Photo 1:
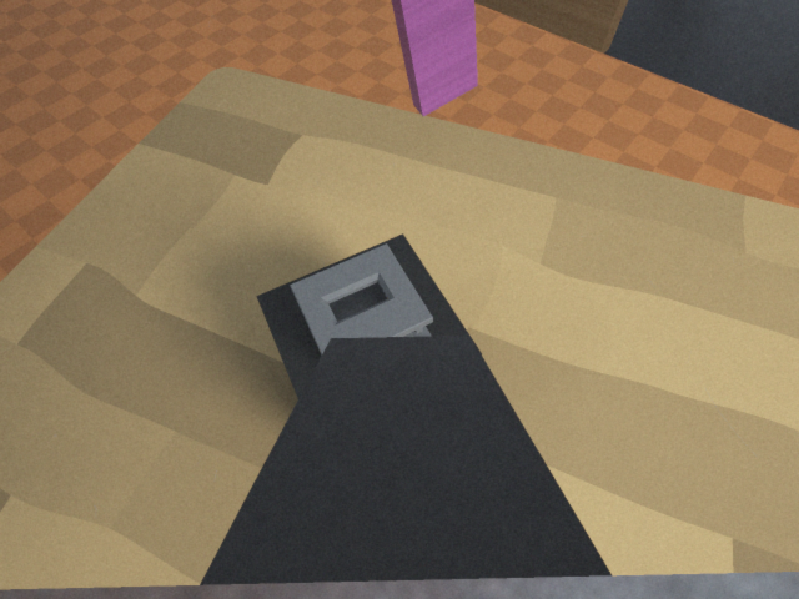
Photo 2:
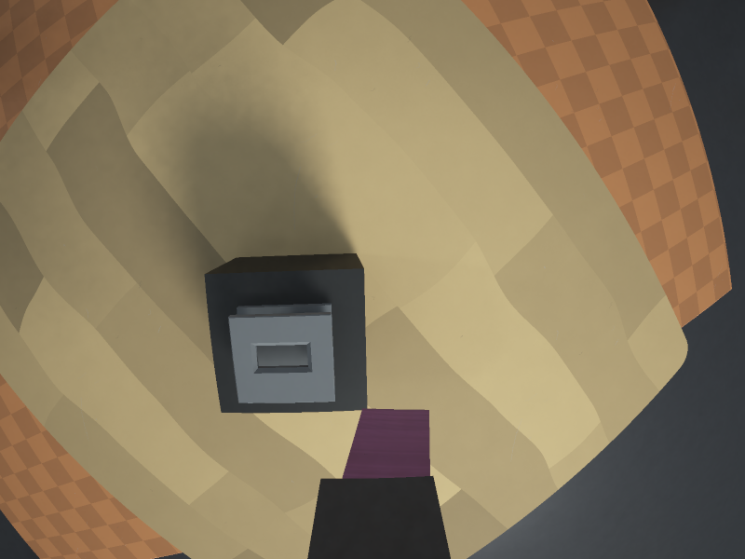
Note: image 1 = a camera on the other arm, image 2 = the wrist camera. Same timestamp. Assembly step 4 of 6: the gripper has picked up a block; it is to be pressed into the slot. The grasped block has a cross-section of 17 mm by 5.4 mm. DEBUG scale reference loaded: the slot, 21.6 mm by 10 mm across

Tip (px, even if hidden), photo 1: (445, 97)
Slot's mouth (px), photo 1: (357, 297)
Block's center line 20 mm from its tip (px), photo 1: (436, 27)
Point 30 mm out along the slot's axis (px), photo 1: (347, 252)
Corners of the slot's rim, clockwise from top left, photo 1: (326, 299), (377, 276), (388, 296), (336, 320)
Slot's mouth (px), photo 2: (281, 358)
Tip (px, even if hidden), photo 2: (395, 417)
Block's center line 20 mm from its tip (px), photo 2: (389, 461)
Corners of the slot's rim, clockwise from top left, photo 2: (254, 347), (306, 345), (307, 368), (257, 369)
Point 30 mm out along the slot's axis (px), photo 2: (271, 387)
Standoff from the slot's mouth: 68.2 mm
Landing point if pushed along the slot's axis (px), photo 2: (372, 338)
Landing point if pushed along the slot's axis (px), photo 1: (434, 246)
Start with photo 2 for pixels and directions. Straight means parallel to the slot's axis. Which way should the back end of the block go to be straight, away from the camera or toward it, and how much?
Toward the camera, 2 degrees.
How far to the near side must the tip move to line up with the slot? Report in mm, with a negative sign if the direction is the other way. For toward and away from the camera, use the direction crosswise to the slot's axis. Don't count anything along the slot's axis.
-10.6
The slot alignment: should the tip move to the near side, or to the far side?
Far side
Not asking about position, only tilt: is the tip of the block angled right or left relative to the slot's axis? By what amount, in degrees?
Right, 12°
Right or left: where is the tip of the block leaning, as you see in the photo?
right
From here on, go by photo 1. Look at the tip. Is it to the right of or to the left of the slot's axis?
Right
